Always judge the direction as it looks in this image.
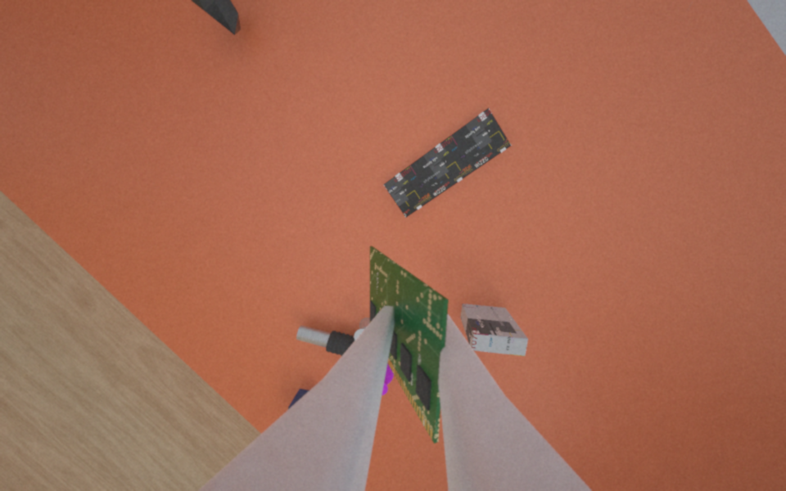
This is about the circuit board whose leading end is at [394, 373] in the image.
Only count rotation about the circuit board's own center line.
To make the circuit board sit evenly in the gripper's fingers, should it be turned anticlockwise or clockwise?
clockwise
